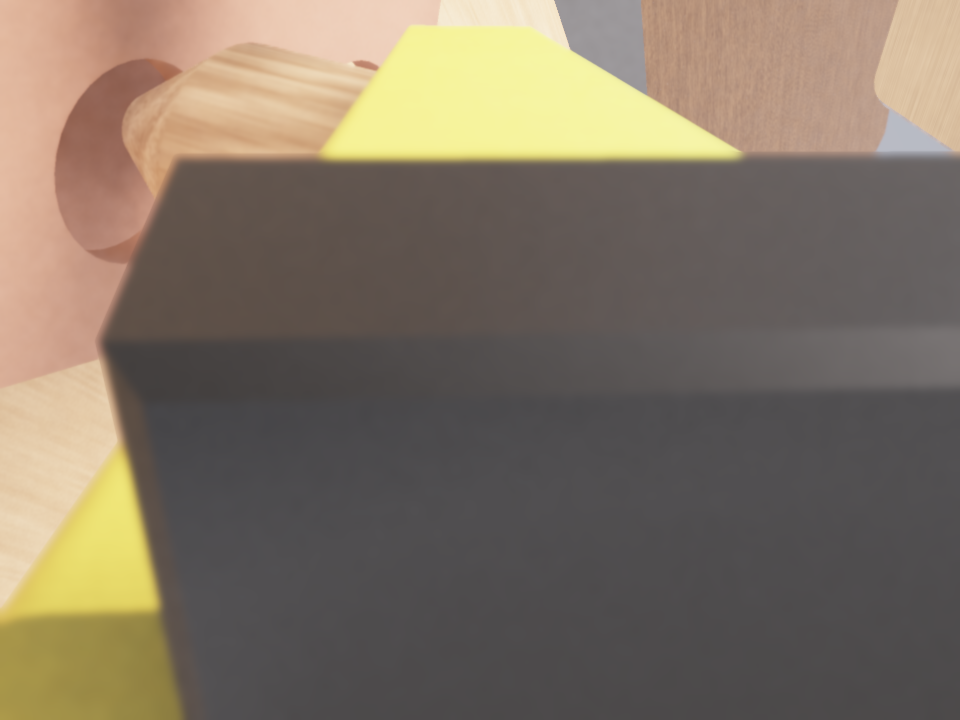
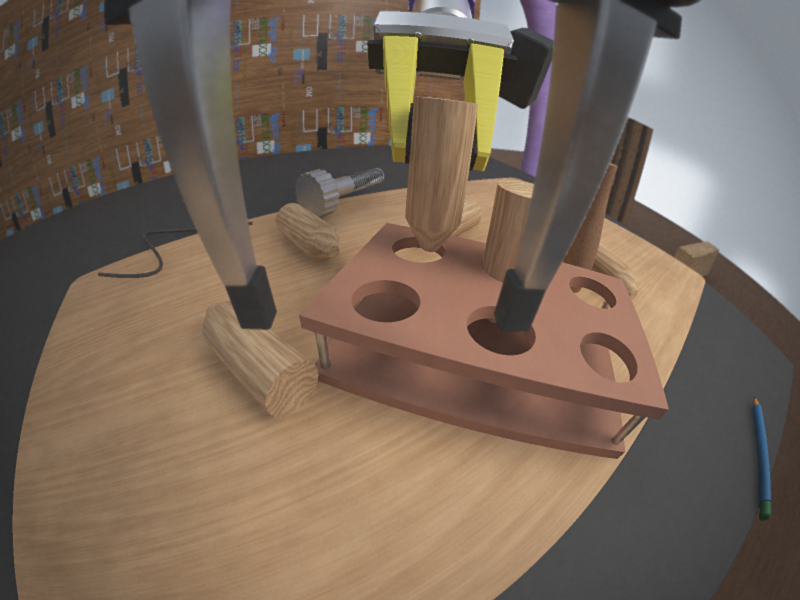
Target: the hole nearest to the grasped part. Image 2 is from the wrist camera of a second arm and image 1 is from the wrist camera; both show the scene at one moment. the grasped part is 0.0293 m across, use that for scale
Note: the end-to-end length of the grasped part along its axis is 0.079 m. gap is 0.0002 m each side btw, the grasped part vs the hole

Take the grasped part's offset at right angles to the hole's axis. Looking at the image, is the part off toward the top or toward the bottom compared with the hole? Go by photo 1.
It's off toward the top of the image.
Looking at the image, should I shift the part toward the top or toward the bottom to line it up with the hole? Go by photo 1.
Shift it toward the bottom of the image.
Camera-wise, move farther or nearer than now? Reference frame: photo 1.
Farther
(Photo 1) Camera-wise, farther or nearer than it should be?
Nearer
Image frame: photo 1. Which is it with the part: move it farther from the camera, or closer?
Move it farther from the camera, 2 mm.
